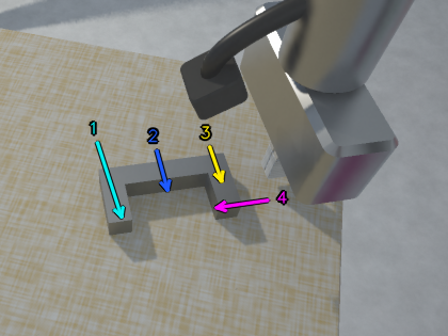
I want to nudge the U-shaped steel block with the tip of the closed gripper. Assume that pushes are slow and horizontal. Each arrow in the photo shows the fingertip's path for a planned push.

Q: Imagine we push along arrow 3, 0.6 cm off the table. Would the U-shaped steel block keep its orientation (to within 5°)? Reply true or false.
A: false
